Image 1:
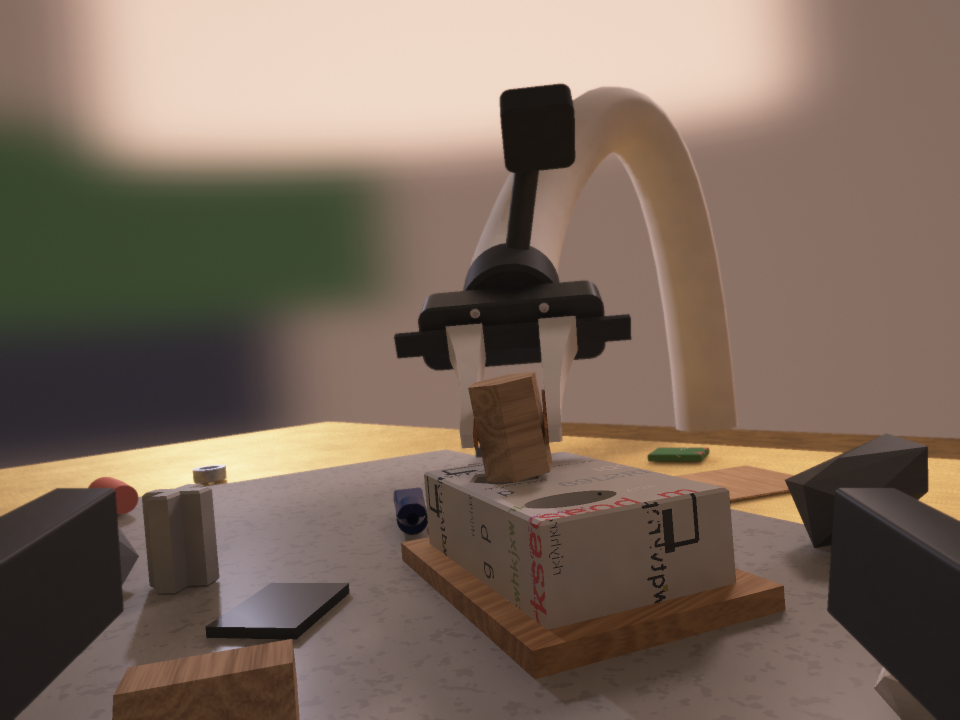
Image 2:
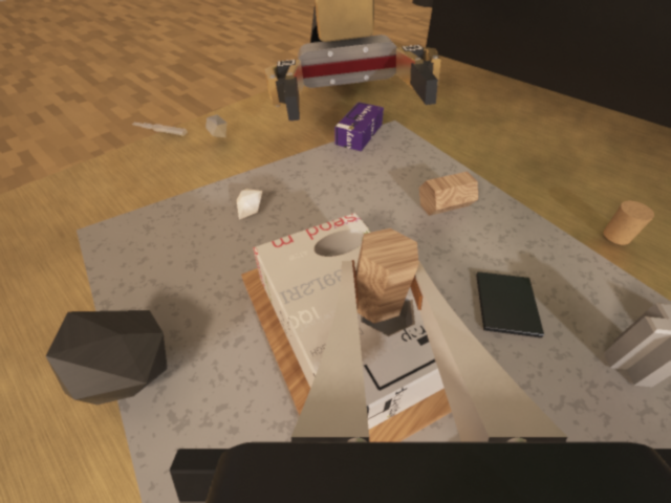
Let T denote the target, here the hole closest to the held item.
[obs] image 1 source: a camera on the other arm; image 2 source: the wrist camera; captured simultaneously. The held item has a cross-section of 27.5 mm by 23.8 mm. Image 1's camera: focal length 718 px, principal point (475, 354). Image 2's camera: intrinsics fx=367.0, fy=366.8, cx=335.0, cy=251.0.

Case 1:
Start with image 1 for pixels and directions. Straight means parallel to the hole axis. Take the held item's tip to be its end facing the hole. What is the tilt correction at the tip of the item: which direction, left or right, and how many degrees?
Left, 7°
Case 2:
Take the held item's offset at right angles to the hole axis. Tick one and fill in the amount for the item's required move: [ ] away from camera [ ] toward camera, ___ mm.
Away from camera, 4.1 mm
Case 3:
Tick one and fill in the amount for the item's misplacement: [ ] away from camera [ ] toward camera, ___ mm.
Toward camera, 4.1 mm
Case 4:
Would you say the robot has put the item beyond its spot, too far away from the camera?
No
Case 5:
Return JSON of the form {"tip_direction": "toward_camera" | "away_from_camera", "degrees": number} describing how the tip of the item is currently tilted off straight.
{"tip_direction": "away_from_camera", "degrees": 3}
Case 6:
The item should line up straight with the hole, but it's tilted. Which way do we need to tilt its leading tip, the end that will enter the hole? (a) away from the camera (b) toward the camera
b
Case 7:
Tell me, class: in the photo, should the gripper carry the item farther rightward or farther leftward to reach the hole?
It should carry it farther leftward.
